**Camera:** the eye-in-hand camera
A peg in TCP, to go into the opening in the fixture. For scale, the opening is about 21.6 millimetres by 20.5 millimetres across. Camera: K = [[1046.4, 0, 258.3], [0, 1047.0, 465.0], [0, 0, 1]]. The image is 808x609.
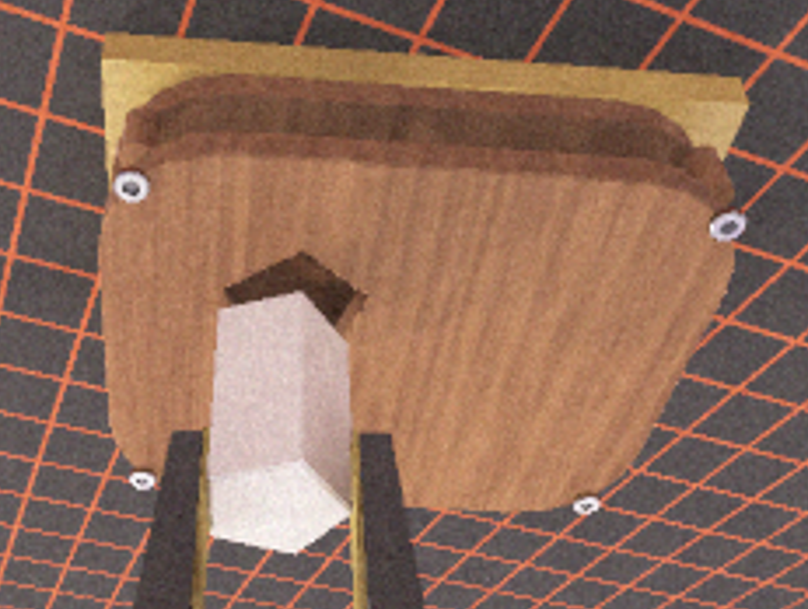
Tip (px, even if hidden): (276, 339)
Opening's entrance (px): (295, 311)
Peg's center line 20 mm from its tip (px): (275, 441)
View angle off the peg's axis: 44 degrees
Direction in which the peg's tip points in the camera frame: [0.02, -0.77, 0.63]
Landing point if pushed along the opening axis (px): (277, 310)
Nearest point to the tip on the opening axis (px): (295, 340)
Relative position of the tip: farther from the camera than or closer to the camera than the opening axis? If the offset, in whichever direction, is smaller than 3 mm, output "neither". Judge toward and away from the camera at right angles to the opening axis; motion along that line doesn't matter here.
neither
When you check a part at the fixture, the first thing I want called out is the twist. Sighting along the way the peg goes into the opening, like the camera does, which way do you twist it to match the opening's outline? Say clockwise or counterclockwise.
counterclockwise
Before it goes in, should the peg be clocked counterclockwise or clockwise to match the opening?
counterclockwise
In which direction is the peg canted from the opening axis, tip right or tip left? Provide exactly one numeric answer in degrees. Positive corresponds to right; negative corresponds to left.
0
